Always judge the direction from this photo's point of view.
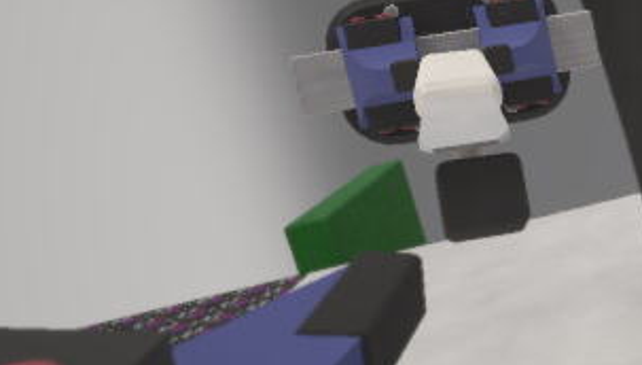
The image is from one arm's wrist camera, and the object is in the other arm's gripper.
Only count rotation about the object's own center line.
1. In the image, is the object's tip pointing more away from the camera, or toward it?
toward
